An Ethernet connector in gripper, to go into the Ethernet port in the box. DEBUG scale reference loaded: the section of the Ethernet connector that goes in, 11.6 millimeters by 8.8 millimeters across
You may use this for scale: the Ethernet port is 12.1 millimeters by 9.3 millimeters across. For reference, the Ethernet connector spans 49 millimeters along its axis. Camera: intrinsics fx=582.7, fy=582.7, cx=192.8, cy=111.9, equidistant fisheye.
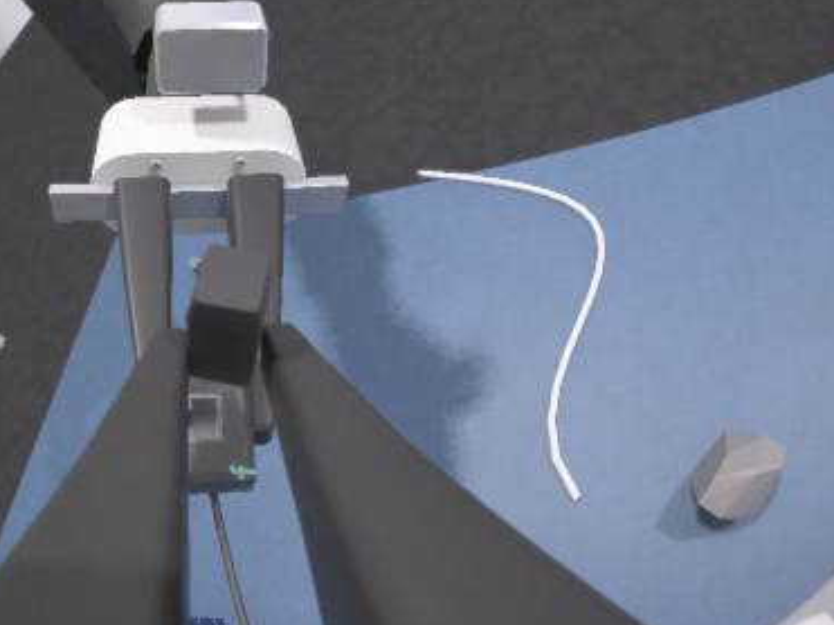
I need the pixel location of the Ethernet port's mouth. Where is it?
(204, 417)

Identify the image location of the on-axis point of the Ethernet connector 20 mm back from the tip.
(226, 344)

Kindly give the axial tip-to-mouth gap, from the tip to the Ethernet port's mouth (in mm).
18

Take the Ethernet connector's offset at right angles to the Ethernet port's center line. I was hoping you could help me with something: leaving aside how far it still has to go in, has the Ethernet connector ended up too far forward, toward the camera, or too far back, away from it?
back

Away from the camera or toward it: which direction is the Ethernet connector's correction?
Toward the camera.

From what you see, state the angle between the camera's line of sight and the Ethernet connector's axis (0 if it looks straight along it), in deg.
22

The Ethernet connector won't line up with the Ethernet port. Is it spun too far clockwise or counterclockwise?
It's spun 15° too far clockwise.

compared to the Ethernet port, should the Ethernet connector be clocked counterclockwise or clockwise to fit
counterclockwise

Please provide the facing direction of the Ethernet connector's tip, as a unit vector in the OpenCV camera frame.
[0.01, 0.74, 0.67]

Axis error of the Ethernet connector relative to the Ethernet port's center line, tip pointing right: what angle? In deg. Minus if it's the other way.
0

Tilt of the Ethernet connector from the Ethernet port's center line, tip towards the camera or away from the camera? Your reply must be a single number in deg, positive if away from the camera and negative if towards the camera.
1

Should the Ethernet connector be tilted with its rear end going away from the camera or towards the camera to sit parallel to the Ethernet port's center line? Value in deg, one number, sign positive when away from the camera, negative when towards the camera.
1

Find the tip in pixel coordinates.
(223, 376)

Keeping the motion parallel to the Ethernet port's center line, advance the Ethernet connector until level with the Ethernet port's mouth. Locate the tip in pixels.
(221, 400)
